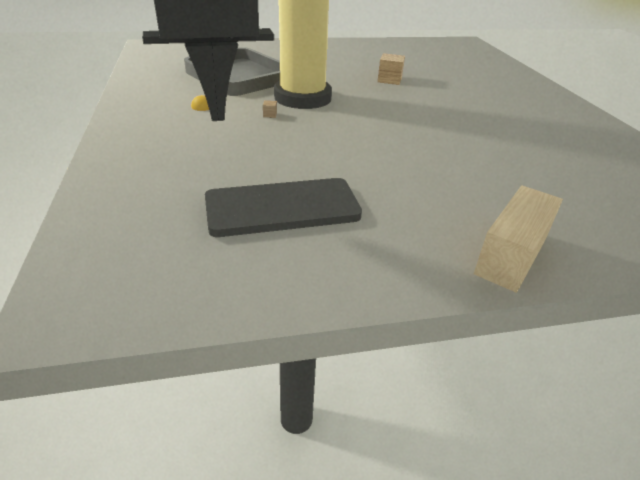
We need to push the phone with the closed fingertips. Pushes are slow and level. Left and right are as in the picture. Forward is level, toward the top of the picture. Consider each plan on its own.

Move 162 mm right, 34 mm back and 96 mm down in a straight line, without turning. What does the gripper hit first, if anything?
The phone

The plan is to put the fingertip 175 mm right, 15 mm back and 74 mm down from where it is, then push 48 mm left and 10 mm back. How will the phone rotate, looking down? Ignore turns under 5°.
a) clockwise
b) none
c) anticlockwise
b

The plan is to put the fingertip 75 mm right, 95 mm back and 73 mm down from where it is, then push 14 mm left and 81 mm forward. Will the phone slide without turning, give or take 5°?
Yes

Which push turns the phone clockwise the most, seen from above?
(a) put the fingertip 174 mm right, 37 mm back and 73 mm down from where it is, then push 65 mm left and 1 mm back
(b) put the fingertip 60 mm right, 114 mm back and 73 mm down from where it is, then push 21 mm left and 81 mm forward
(b)

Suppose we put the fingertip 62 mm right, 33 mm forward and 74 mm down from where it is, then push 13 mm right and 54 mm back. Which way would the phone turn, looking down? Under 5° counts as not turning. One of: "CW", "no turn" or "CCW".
CW
